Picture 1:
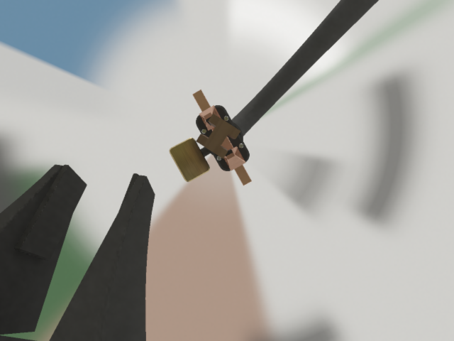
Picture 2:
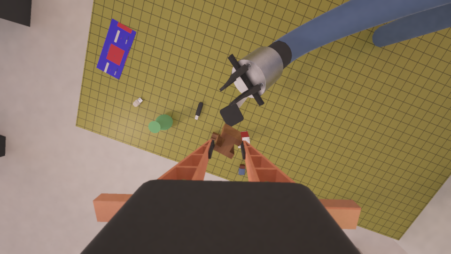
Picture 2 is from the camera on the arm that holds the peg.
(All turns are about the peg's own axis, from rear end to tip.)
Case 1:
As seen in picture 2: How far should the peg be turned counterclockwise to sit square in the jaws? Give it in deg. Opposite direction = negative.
28

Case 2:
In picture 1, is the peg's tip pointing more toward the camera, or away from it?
Toward

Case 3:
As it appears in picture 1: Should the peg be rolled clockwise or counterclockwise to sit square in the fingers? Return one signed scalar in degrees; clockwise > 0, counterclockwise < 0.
28

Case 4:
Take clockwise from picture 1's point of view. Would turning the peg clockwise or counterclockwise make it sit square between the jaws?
Clockwise

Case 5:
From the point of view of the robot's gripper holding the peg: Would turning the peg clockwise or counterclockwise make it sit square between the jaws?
Counterclockwise
